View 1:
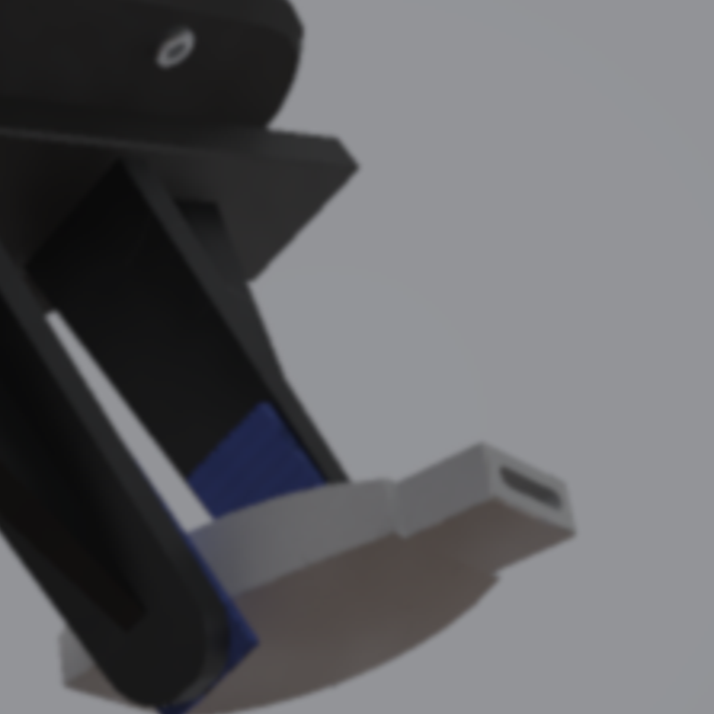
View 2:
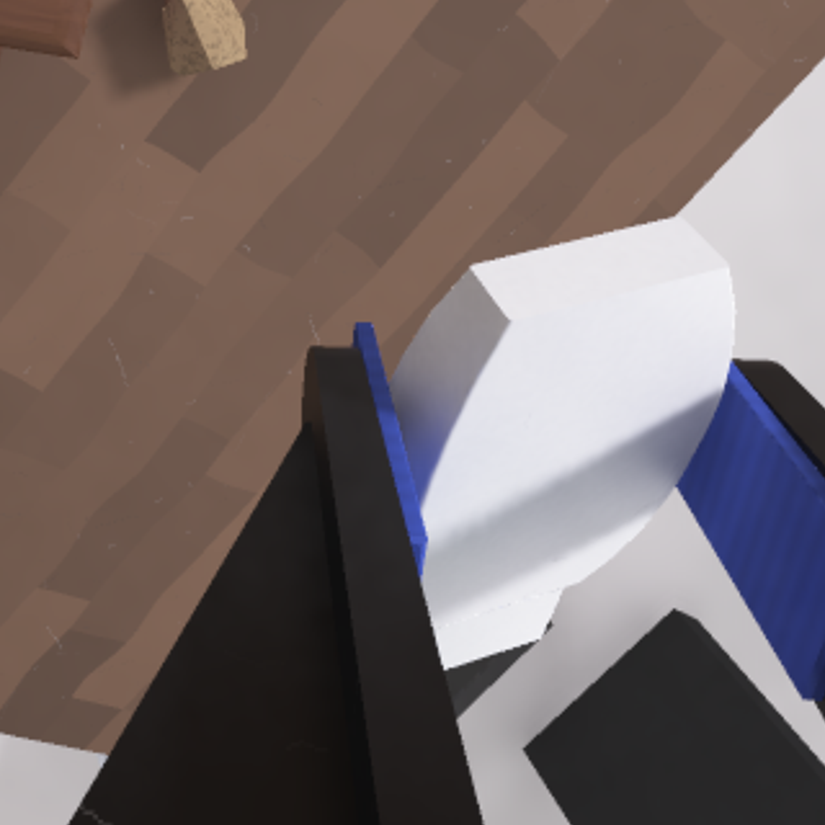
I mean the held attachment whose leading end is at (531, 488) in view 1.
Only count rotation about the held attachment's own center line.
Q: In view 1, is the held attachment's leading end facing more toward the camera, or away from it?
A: Toward
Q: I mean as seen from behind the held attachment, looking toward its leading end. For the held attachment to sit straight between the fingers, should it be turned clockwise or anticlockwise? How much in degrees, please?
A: Clockwise, 19.8°
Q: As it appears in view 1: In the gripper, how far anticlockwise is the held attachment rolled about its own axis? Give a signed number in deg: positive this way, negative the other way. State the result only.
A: -19.8
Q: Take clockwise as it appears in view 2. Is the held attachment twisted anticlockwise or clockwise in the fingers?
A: Anticlockwise
